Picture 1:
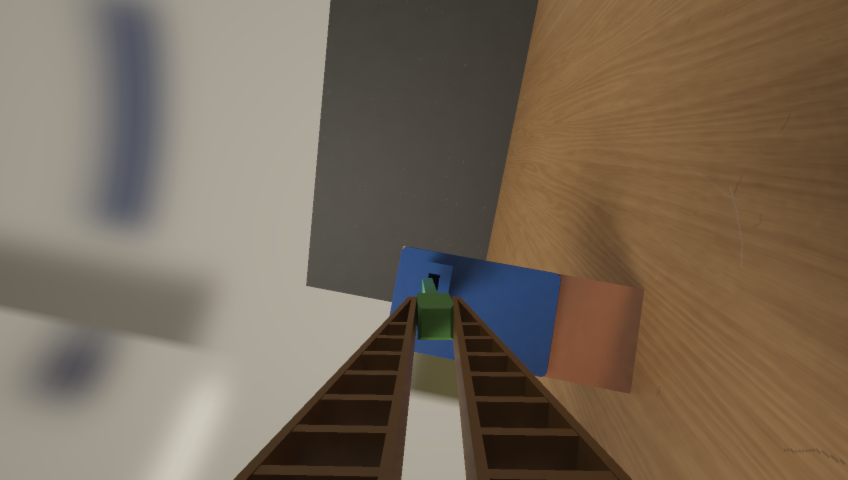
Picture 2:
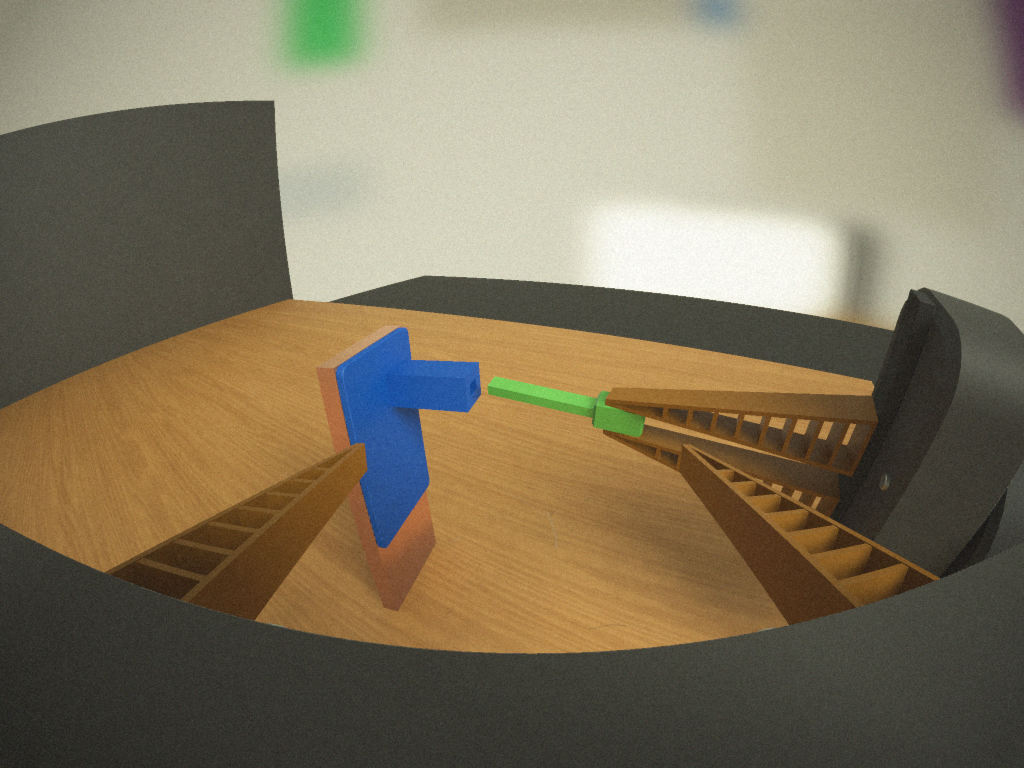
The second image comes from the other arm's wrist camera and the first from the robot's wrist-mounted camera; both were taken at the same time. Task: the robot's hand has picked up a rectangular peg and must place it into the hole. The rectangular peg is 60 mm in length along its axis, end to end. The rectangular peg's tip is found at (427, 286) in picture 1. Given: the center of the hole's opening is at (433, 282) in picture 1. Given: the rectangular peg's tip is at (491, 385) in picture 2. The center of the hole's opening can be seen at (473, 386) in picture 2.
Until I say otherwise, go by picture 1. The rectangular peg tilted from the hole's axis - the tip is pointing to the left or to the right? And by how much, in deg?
5° left
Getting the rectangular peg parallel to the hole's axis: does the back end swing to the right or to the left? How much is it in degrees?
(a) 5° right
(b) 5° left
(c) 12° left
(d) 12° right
b
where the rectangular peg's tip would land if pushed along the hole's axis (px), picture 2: (471, 384)
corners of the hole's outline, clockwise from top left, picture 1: (429, 272), (440, 274), (437, 292), (426, 290)
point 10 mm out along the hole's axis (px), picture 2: (497, 388)
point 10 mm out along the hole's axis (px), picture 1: (432, 282)
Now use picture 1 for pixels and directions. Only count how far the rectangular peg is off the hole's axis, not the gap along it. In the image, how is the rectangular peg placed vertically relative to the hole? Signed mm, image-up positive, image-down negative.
-2 mm
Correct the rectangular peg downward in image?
No
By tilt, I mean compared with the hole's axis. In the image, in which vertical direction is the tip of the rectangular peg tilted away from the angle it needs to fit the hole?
Up
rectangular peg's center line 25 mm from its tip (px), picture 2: (552, 398)
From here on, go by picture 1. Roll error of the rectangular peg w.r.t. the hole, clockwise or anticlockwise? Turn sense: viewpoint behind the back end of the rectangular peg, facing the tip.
anticlockwise
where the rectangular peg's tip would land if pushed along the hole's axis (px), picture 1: (428, 286)
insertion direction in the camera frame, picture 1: [0.05, 0.10, 0.99]
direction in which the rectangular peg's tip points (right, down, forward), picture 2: [-0.93, -0.20, 0.31]
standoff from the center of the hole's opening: 8 mm
